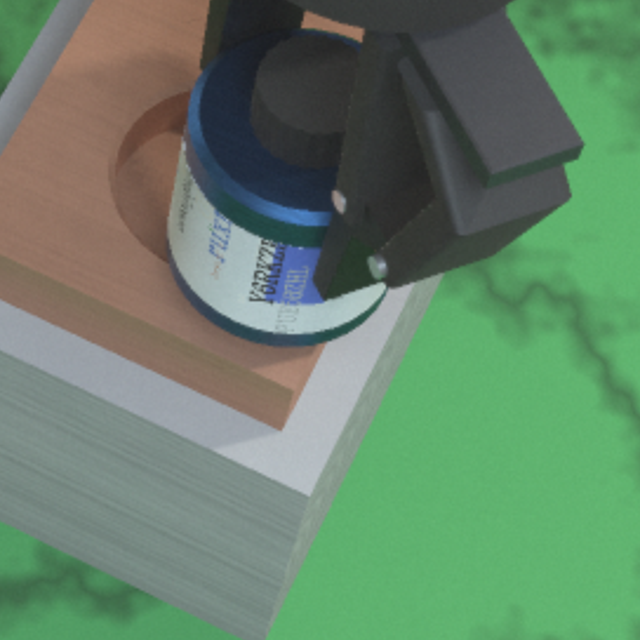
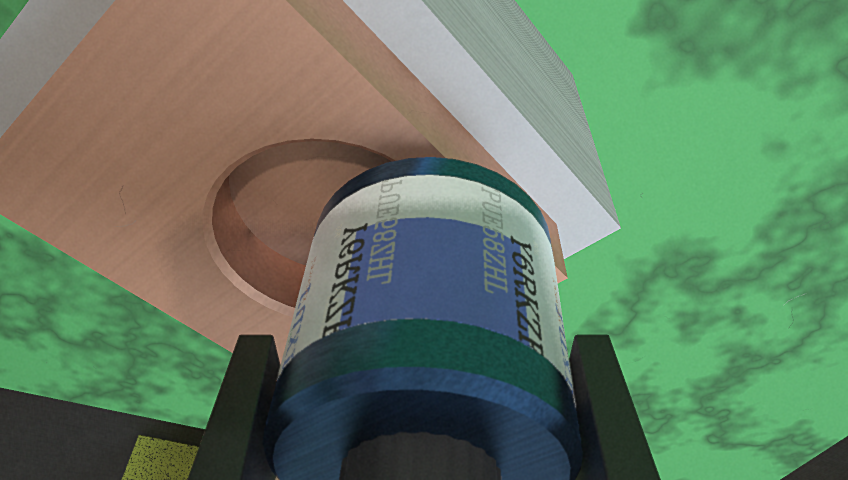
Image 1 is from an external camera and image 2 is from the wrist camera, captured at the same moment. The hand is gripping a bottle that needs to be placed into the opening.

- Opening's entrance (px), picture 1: (229, 177)
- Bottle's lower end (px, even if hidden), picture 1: (278, 253)
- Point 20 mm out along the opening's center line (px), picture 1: (240, 126)
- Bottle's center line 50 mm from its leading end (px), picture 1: (309, 119)
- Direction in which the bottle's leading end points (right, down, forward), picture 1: [-0.01, 0.60, 0.80]
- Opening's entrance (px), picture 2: (328, 243)
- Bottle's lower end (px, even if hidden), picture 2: (432, 247)
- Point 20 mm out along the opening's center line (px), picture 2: (315, 315)
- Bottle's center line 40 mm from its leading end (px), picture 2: (423, 416)
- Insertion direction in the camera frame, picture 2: [0.02, -0.67, 0.74]
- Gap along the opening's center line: 2 mm
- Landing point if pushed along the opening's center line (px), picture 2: (432, 241)
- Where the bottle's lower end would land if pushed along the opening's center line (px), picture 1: (277, 258)
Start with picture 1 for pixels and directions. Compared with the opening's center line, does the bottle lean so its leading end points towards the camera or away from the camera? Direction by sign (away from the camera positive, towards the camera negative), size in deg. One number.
-1.2
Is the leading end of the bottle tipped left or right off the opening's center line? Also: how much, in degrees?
Right, 0.9 degrees
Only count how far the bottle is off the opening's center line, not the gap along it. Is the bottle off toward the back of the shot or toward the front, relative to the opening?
Toward the front
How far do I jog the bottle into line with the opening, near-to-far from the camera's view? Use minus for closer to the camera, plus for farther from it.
+17 mm
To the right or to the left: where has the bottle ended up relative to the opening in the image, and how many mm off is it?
To the right, 14 mm
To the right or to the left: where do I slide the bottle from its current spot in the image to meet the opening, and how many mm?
To the left, 14 mm
